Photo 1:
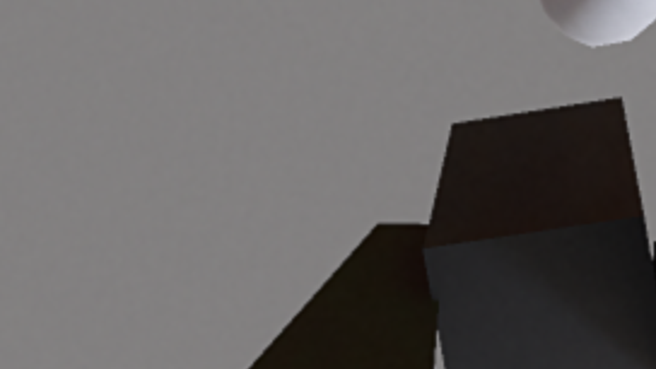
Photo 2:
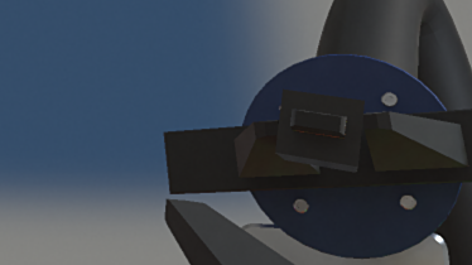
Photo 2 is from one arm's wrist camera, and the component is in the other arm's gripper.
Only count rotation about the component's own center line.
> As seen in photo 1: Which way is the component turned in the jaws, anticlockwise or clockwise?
anticlockwise
